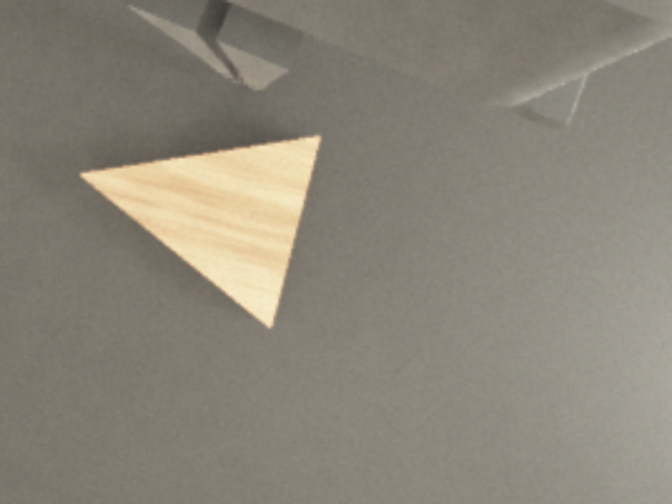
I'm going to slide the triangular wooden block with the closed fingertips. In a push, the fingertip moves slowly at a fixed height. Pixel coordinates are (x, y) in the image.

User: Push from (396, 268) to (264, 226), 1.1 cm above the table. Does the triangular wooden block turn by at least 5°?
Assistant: No.
